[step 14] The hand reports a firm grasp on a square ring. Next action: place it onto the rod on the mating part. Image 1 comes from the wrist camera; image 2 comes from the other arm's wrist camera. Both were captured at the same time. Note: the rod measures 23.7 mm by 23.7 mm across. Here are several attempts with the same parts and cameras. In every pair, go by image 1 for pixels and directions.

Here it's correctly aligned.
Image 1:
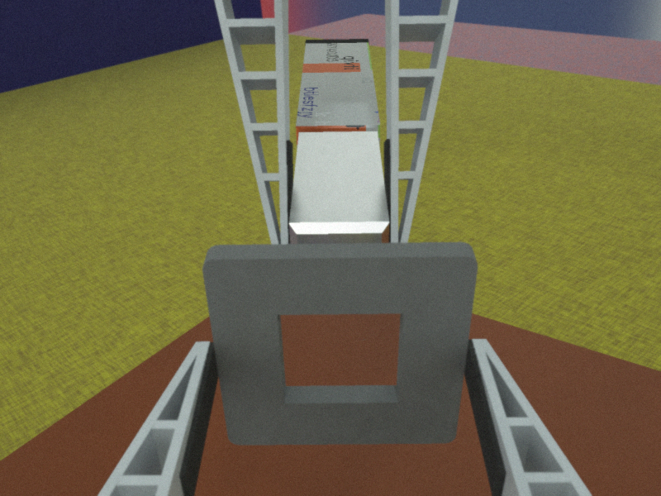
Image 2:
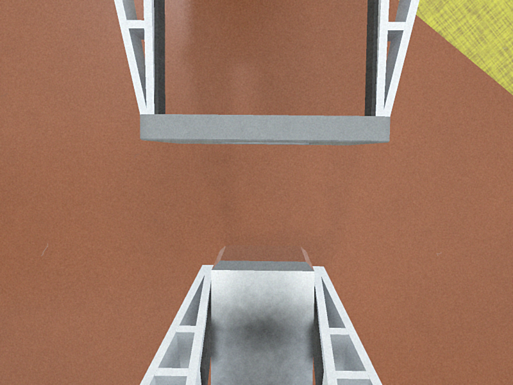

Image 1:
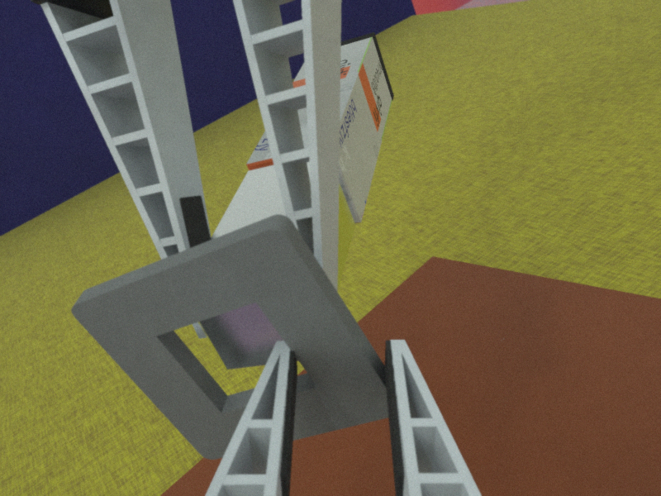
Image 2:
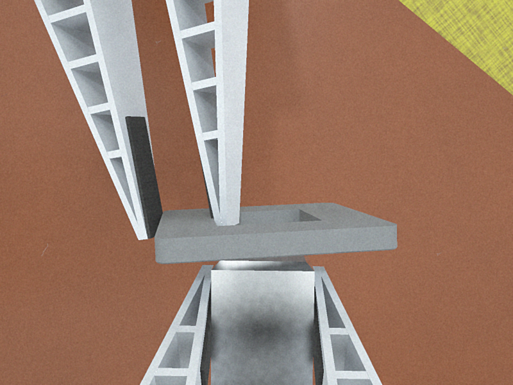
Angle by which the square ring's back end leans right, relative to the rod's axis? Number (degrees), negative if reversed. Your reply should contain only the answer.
2

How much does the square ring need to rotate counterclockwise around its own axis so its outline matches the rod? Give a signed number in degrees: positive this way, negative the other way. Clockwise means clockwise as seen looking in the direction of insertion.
-9

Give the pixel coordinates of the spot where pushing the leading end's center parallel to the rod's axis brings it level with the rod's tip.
(248, 331)

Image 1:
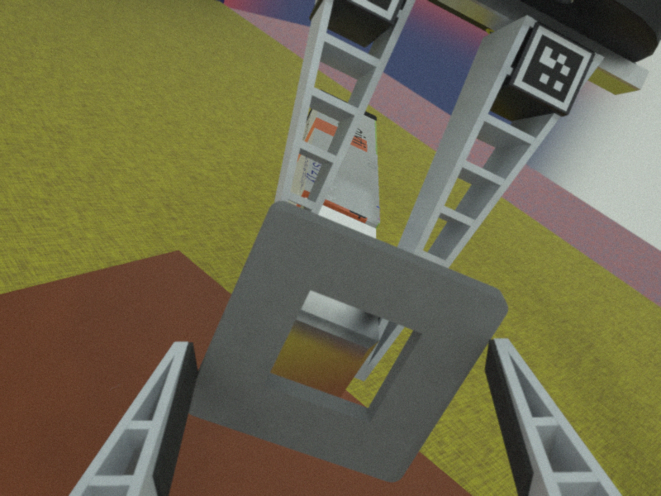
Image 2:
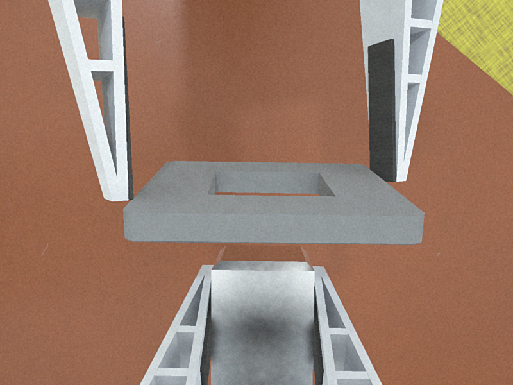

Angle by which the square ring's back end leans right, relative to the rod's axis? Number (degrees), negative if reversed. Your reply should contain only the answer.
3

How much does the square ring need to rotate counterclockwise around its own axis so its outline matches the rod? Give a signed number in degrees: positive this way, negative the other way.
-2

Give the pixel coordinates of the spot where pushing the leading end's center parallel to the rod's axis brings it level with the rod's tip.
(342, 306)

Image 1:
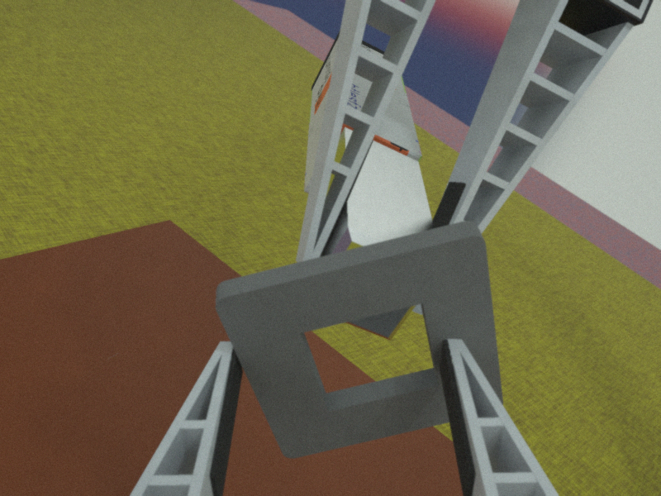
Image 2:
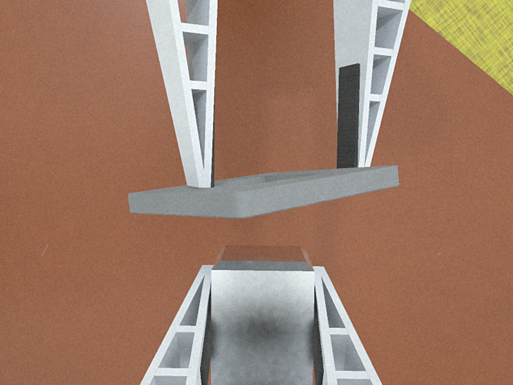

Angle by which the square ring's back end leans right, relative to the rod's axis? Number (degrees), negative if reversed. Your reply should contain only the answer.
6

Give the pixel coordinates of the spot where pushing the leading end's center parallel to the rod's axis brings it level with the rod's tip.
(366, 303)

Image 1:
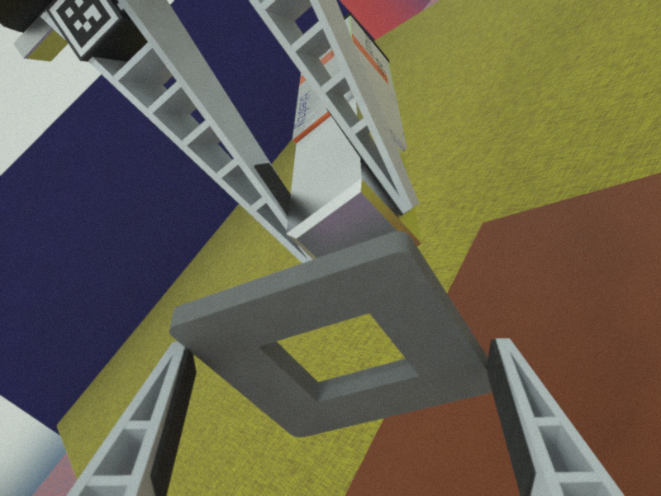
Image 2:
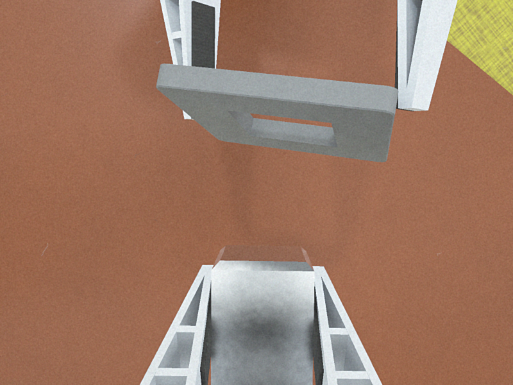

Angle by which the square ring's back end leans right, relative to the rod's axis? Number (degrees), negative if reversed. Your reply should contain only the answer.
-1

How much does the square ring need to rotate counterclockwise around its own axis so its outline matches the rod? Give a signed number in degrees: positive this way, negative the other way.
12

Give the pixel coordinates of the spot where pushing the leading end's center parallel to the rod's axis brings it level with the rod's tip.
(340, 257)
